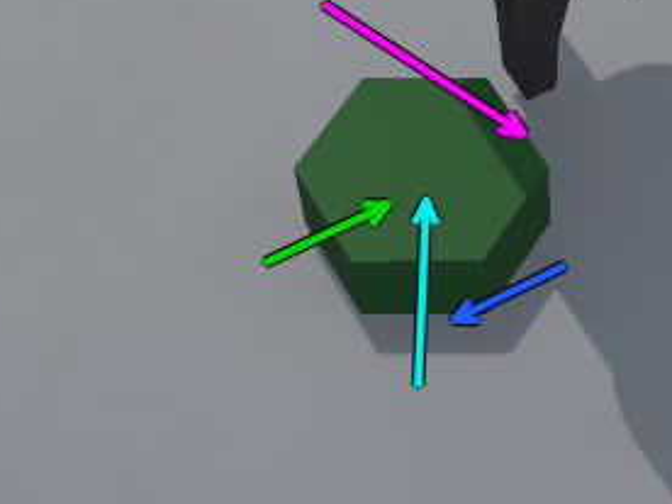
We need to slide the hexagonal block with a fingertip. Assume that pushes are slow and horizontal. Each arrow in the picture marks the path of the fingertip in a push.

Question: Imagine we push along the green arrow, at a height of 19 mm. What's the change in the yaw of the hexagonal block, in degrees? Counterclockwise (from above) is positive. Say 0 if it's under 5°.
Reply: 0

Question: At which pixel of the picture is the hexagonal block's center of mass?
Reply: (424, 195)

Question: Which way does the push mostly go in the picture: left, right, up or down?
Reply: right

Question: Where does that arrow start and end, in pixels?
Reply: From (267, 261) to (387, 205)
